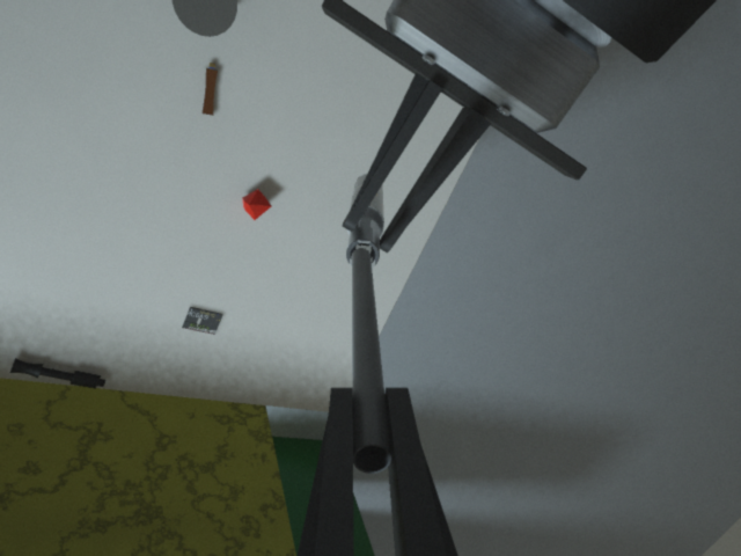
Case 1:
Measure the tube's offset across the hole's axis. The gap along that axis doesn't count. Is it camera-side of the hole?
Yes.
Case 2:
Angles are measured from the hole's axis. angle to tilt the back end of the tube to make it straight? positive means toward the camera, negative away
+2°
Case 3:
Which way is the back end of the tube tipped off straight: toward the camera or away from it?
The back end is tipped away from the camera.
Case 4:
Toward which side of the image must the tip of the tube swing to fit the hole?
Right
